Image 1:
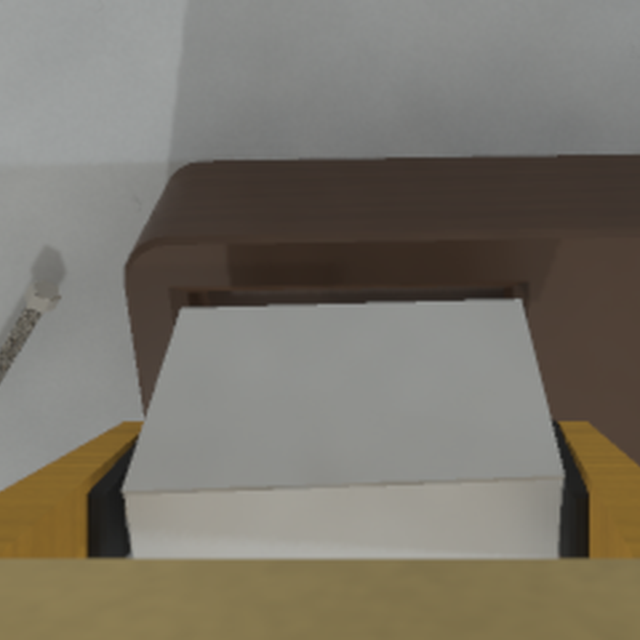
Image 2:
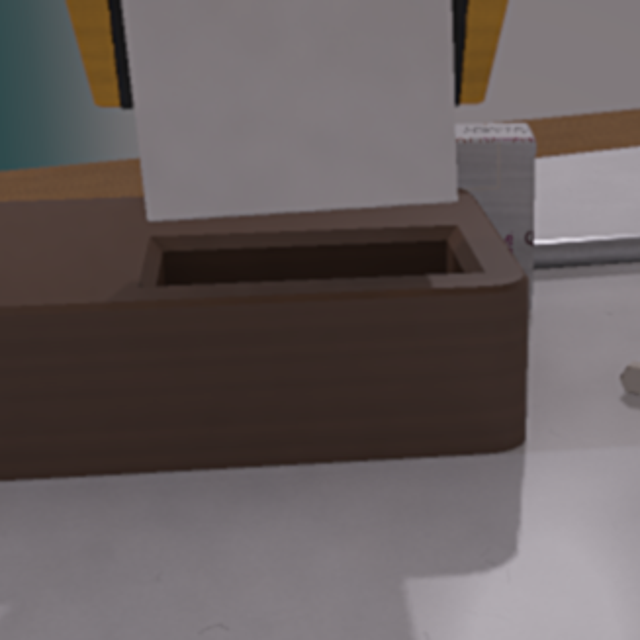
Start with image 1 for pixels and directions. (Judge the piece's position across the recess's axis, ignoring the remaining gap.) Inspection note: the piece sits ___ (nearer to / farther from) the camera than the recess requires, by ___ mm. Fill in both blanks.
Nearer to, 7.7 mm
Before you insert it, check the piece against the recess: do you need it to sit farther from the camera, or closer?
Farther
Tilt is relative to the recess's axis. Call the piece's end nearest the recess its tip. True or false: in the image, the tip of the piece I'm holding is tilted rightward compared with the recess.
False
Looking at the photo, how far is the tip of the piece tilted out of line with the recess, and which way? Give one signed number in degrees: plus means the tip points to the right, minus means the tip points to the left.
-2°
